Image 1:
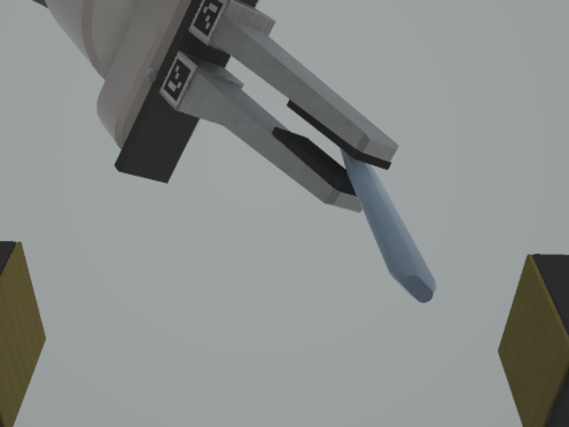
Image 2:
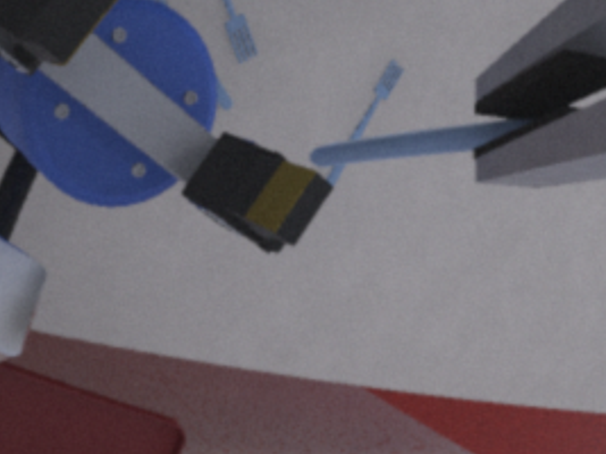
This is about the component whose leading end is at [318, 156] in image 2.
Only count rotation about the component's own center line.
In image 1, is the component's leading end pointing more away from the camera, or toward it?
toward
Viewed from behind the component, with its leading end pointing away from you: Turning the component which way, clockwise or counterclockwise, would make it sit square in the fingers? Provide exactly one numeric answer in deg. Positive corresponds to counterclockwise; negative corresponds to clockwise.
-20
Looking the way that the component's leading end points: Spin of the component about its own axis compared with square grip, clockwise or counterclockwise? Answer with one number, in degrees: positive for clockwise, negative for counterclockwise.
-20
